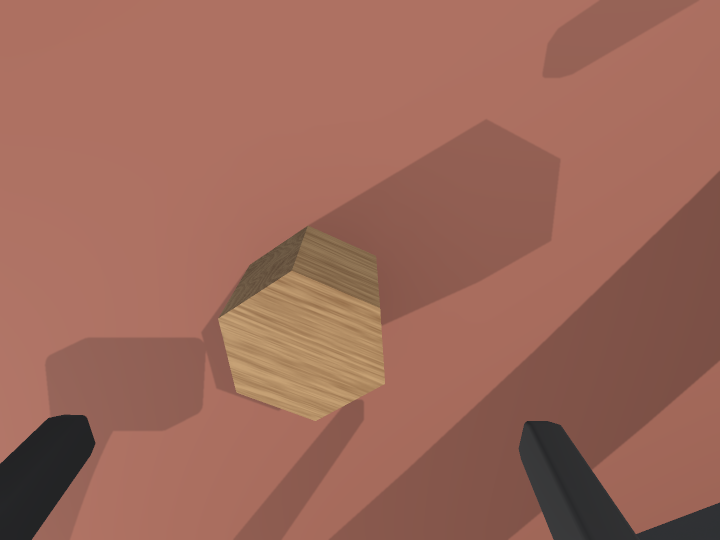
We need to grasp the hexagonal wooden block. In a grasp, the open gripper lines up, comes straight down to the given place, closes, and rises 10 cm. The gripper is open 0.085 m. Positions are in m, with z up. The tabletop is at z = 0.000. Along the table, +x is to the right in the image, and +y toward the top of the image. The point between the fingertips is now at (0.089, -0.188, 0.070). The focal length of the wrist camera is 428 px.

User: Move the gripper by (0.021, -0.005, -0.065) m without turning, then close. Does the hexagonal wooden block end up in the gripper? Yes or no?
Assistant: No

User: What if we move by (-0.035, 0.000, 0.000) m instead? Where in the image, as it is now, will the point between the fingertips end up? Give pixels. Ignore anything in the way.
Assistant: (132, 432)

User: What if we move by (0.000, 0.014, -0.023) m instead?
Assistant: (314, 313)

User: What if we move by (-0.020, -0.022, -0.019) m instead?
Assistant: (242, 439)

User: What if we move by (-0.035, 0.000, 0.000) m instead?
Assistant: (132, 432)

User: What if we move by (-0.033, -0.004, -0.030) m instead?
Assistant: (196, 358)
